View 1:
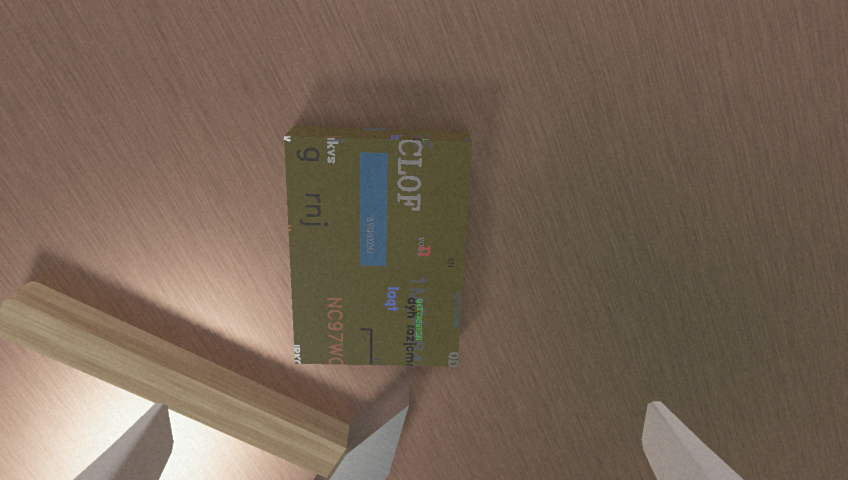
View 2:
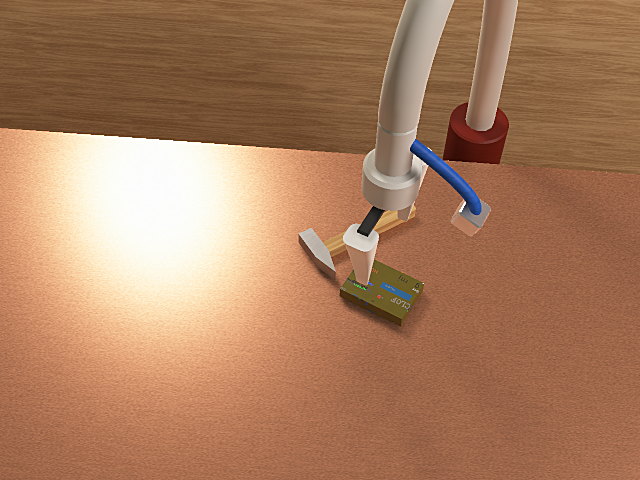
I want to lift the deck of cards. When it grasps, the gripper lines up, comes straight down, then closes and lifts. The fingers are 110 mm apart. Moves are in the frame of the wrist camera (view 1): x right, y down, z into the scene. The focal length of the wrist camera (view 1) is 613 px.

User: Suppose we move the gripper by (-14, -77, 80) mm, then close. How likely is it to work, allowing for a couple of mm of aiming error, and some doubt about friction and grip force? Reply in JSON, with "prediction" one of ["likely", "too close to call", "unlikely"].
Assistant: {"prediction": "likely"}

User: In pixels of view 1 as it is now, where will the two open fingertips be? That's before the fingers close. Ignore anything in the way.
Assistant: (222, 143) and (526, 145)

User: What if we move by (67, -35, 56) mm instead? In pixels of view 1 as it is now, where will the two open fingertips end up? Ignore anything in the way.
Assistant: (450, 264) and (788, 265)

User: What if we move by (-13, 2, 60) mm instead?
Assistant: (206, 375) and (541, 374)

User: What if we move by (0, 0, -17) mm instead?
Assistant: (136, 449) and (673, 446)
